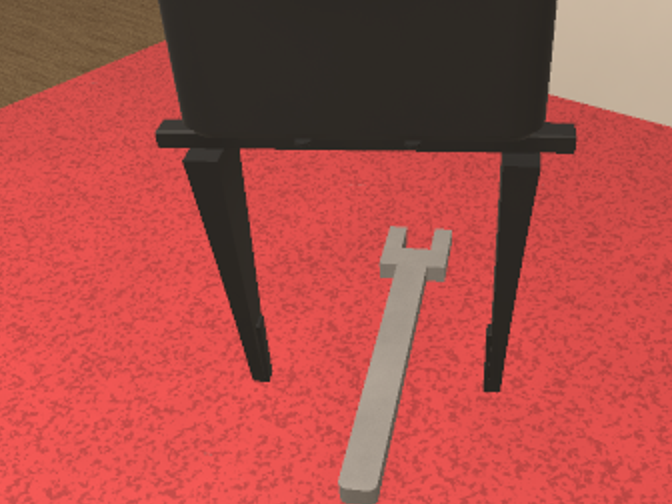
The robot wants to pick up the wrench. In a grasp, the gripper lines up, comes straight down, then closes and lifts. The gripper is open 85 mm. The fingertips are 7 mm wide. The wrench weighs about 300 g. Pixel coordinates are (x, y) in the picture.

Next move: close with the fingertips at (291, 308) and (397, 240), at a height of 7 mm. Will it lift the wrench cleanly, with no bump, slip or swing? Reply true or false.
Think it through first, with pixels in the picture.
Way in: a finger hits the wrench at (403, 237).
Answer: false
